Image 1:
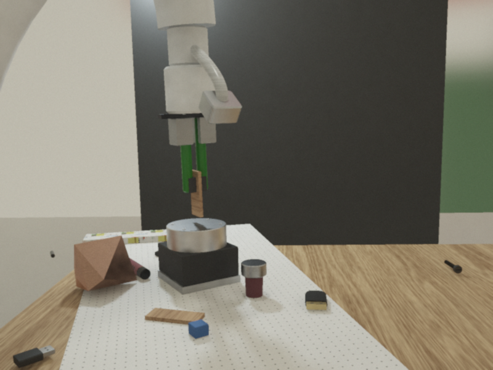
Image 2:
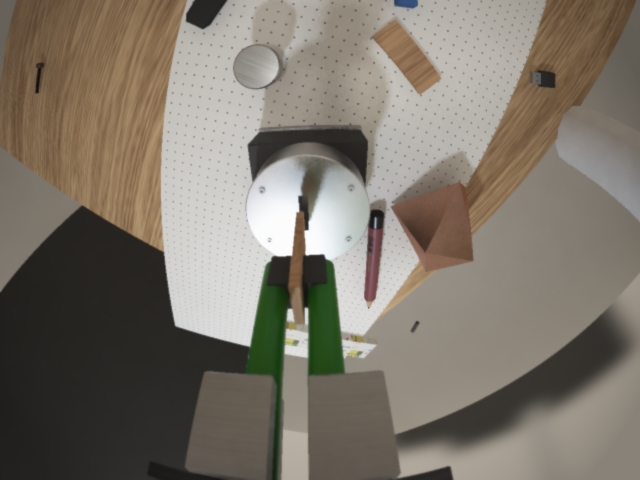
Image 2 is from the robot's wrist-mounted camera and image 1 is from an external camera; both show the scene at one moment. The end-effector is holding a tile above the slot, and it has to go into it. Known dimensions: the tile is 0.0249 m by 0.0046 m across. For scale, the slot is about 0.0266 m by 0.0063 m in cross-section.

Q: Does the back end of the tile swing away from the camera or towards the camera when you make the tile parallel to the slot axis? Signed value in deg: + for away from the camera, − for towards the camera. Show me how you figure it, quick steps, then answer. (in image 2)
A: Tip at (301, 229)
50 mm back along its center line: (298, 287)
If it were straight, that would be at (294, 289)
The difference has a component of 2.2 px towards the camera
At about 1.46 px/mm, that's 2.2 / 1.46 = 1.5 mm
Its back end leans asin(1.5 / 50) = 2° that way, so its tip points away from the camera
Final answer: 2

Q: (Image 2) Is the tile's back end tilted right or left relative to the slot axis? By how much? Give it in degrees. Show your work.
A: Tip at (301, 229)
50 mm back along its center line: (298, 287)
If it were straight, that would be at (294, 289)
The difference has a component of 3.1 px right
At about 2.16 px/mm, that's 3.1 / 2.16 = 1.4 mm
Its back end leans asin(1.4 / 50) = 2° that way, so its tip points left
Final answer: right, 2°

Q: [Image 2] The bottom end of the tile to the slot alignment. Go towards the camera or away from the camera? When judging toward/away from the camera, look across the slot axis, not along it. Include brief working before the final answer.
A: Image 2: tip at (301, 229), slot at (303, 213)
Image 1: tip at (197, 215), slot at (198, 224)
Let g be the gap along the axis, d the offset away from image 2's camera, and s the offset to the right in image 2
s ≈ -0.6 mm
In image 2 it looks 9.4 mm out along the axis: 0.51 g + 0.86 d = 9.4
In image 1 it looks 12.1 mm out along the axis: 0.98 g + 0.21 d - 0.06 s = 12.1
Solving: g = 11.4 mm, d = 4.2 mm
Final answer: towards
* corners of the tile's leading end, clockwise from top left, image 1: (192, 214), (194, 213), (203, 216), (200, 217)
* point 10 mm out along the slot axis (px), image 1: (198, 217)
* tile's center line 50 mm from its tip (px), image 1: (195, 179)
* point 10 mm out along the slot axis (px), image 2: (302, 222)
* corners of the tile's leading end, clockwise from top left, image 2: (295, 211), (303, 211), (306, 245), (299, 245)
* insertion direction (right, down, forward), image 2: [0.00, -0.59, 0.81]
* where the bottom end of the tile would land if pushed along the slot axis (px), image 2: (302, 219)
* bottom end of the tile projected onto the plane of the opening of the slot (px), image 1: (197, 223)

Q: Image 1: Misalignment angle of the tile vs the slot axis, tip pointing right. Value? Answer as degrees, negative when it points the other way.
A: 1

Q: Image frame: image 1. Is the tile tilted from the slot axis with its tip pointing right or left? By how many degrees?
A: right, 1°

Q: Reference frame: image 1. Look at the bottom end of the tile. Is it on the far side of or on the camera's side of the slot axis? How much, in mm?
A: far side, 4.1 mm

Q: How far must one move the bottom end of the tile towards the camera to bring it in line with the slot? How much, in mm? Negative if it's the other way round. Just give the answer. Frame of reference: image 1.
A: 4.1

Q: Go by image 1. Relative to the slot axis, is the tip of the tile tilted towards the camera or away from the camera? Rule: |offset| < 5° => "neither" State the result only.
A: neither

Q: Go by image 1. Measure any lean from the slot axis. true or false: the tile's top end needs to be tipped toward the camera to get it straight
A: false
